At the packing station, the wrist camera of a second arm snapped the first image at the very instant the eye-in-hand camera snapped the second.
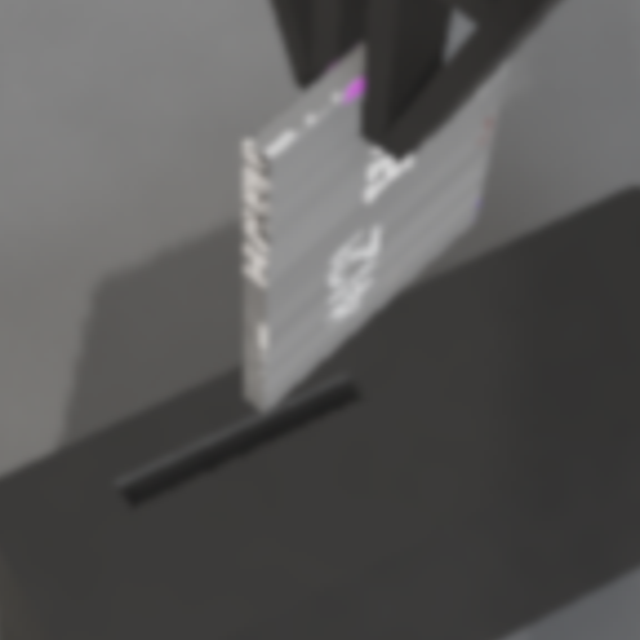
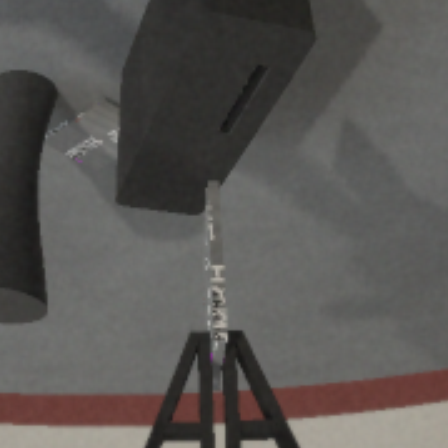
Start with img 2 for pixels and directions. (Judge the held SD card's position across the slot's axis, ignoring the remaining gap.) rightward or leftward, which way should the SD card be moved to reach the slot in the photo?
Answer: rightward

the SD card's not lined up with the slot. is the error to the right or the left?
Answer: to the left

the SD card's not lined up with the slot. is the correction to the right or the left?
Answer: to the right

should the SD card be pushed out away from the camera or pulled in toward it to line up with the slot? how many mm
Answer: pulled in toward the camera, 2.7 mm

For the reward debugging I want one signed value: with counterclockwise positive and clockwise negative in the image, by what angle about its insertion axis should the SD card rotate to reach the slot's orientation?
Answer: -16°

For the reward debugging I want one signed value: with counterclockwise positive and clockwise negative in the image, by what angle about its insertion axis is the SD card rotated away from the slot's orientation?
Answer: 16°

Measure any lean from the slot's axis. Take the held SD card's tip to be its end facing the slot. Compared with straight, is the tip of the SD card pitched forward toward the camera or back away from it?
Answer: The tip is pitched back away from the camera.
